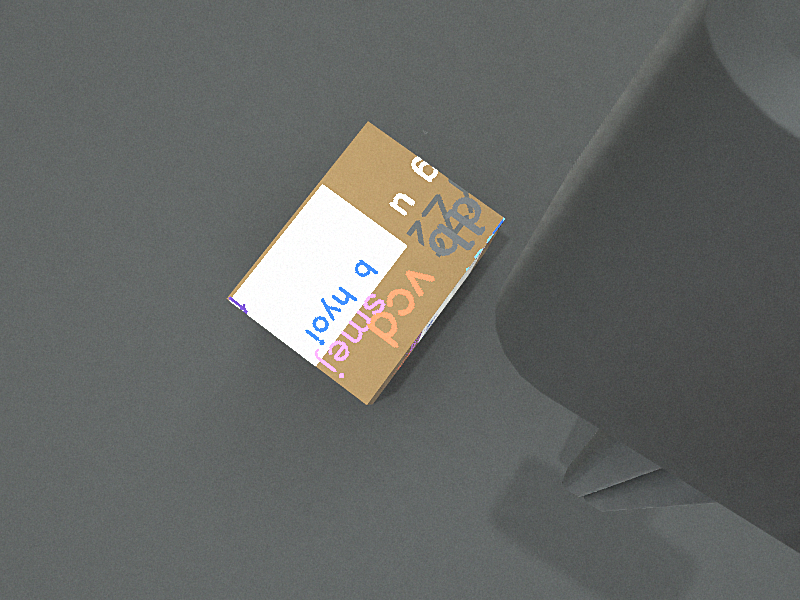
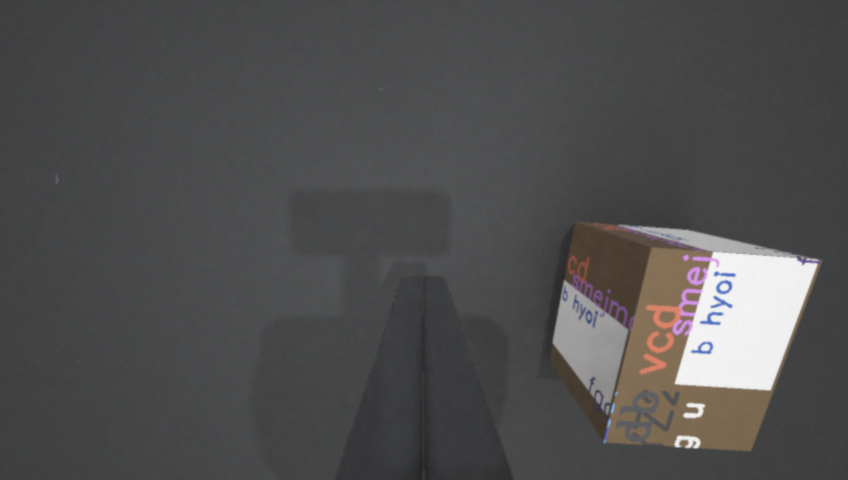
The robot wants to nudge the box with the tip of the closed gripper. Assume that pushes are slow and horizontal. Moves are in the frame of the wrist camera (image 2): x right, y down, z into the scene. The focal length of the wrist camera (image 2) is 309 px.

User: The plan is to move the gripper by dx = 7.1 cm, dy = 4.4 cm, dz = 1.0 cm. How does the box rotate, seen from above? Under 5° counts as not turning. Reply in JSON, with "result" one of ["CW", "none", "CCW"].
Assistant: {"result": "CCW"}

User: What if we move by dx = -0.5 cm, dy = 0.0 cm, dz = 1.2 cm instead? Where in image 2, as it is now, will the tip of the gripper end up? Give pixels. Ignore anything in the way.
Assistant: [409, 278]

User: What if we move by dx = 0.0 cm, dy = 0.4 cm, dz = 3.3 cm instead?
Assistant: [423, 282]

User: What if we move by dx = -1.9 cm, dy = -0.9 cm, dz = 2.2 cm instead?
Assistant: [373, 250]

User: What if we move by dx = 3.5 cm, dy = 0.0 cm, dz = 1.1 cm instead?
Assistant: [525, 278]

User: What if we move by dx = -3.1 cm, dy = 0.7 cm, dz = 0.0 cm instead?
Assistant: [318, 307]

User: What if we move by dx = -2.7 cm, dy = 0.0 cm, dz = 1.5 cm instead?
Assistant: [346, 277]

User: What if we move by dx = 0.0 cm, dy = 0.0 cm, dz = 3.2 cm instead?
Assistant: [423, 271]
